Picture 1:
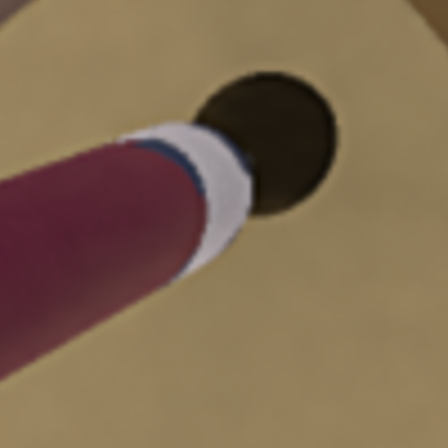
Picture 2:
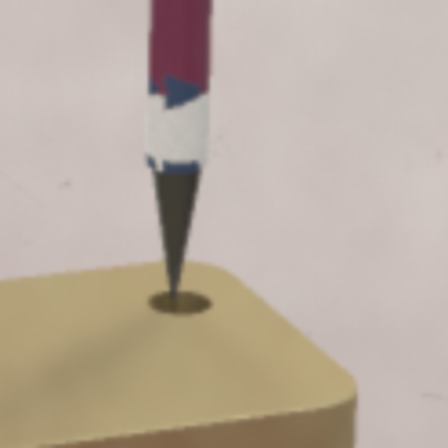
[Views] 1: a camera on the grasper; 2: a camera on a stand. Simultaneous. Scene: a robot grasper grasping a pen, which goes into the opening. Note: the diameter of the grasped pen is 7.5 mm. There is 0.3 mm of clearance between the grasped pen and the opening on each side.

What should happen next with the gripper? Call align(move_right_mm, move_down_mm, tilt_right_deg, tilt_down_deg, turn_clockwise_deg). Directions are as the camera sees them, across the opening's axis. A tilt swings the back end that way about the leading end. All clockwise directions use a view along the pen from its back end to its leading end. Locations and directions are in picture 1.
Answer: align(0.5, -1.0, 0, 0, 0)
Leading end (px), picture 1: (247, 163)
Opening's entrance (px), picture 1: (262, 144)
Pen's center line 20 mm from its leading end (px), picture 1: (157, 204)
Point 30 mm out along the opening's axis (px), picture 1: (121, 206)
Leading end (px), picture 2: (173, 296)
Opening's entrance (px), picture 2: (179, 302)
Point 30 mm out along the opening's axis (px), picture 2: (185, 65)
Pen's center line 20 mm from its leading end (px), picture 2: (177, 139)
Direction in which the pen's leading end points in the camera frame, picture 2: [-0.03, 0.87, 0.50]
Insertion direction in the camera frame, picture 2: [-0.03, 0.87, 0.50]
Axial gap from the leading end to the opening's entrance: 1.1 mm
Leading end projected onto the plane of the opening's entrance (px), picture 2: (173, 304)
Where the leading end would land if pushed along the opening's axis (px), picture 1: (251, 161)
